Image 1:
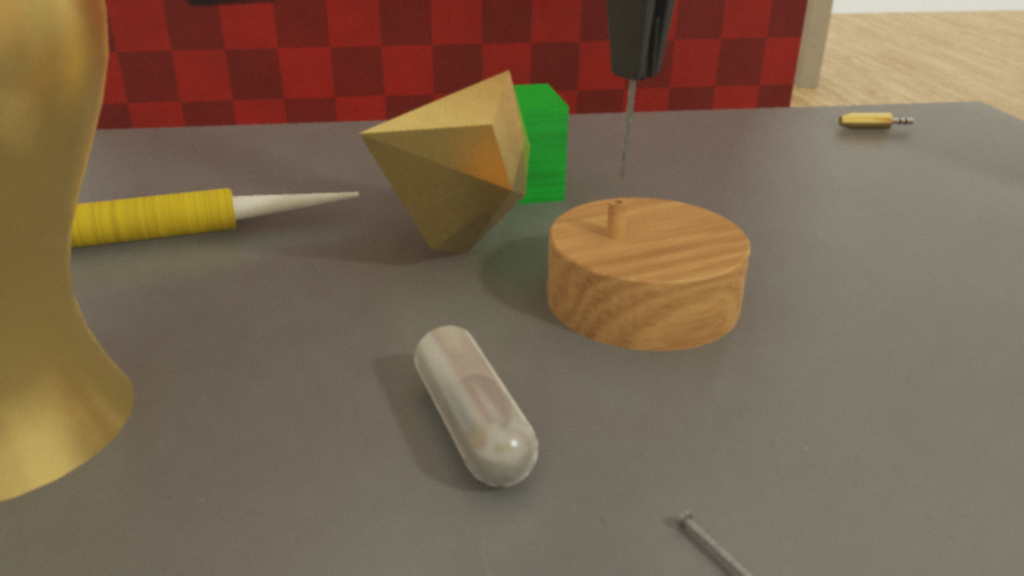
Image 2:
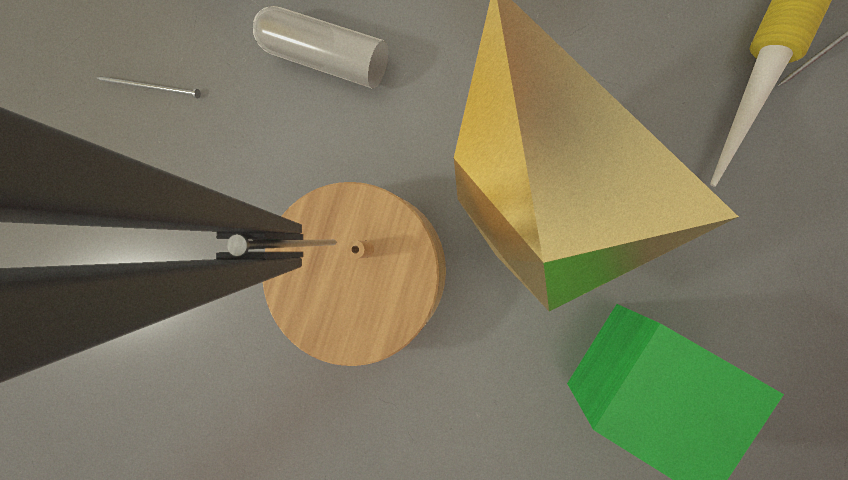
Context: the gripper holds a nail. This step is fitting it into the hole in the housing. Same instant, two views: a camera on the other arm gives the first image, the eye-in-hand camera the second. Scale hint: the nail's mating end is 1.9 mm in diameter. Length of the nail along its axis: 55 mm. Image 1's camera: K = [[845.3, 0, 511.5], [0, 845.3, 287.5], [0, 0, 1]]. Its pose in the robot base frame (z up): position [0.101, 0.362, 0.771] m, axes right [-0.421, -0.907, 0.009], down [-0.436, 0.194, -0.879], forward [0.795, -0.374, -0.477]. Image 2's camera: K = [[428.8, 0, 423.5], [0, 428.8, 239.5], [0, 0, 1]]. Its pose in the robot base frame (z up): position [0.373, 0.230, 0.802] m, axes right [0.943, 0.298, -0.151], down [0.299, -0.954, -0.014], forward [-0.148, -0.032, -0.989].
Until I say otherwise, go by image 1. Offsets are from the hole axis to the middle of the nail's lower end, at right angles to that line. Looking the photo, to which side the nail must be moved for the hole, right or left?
Left

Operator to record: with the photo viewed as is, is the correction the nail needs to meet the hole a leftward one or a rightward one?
Leftward

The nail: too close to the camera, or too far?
Too close

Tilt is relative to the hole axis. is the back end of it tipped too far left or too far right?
right

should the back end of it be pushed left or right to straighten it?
left

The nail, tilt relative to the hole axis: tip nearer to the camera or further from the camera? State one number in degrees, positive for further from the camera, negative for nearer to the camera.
0
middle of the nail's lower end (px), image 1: (622, 181)
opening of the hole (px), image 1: (617, 202)
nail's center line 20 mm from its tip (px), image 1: (628, 123)
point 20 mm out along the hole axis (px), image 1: (622, 146)
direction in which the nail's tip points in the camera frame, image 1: [-0.04, 0.88, 0.48]
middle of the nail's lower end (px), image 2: (336, 242)
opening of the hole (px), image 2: (355, 249)
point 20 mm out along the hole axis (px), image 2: (334, 250)
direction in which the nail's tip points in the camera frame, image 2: [0.17, -0.01, 0.99]
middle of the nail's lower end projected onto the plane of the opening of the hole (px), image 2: (346, 242)
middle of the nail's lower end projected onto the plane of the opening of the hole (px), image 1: (620, 206)
